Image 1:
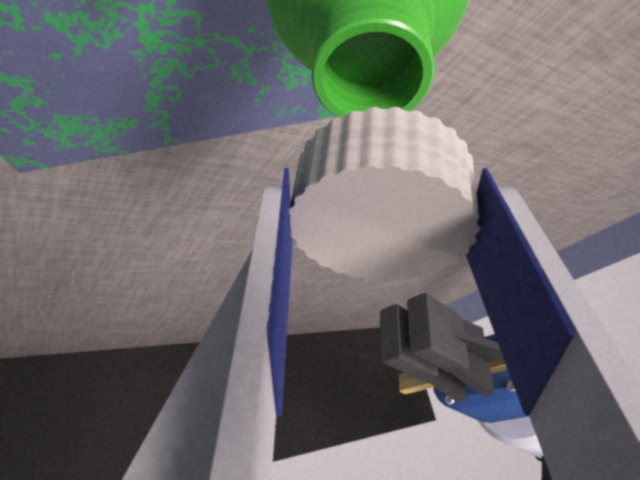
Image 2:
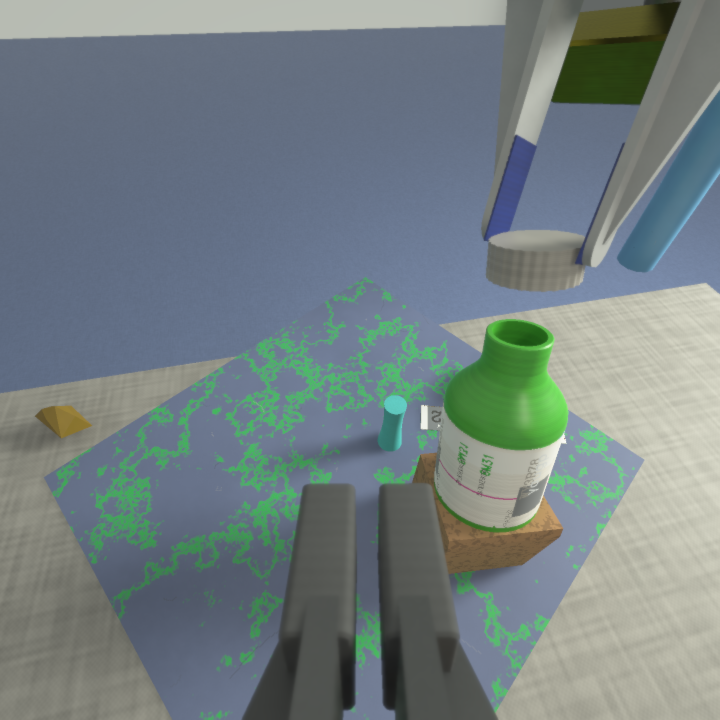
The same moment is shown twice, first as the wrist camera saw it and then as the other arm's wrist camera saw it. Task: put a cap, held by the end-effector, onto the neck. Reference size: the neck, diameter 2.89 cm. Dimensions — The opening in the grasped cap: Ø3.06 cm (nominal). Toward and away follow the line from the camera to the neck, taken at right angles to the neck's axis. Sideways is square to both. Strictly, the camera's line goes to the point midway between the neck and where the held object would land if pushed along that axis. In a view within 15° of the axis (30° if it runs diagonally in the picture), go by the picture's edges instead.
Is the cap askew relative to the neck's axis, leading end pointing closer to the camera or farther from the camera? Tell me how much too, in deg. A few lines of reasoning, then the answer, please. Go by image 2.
If it were straight, the cap would be seen about 71° from end-on
It's seen about 73° from end-on
Its rear end leans 73 - 71 = 2° farther from the camera, so its leading end points closer to the camera
Answer: 2° closer

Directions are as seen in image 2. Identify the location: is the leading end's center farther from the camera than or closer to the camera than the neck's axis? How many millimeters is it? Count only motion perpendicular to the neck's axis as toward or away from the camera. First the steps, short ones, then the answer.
Image 2: leading end at x=532, y=276, neck at x=519, y=332
Image 1: leading end at x=383, y=176, neck at x=372, y=78
Let g be the gap along the axis, d the offset away from image 2's camera, and s the offset to the right in image 2
s ≈ 0.0 mm
In image 2 it looks 22.9 mm out along the axis: 0.89 g + 0.45 d = 22.9
In image 1 it looks 19.6 mm out along the axis: 0.59 g - 0.79 d - 0.19 s = 19.6
Solving: g = 27.8 mm, d = -4.1 mm
Answer: 4.1 mm closer
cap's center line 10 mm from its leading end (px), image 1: x=381, y=213
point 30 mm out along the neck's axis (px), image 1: x=377, y=171
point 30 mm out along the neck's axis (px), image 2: x=534, y=267
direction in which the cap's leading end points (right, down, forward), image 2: [0.07, 0.88, 0.48]
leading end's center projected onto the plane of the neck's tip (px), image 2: x=518, y=337
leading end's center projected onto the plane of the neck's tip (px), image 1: x=377, y=92

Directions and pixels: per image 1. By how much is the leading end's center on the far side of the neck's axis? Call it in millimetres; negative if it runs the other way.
4.2

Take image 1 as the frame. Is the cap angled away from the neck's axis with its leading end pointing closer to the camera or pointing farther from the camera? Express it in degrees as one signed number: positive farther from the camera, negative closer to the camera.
1

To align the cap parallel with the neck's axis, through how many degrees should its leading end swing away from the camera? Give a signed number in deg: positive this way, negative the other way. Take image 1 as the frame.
-1
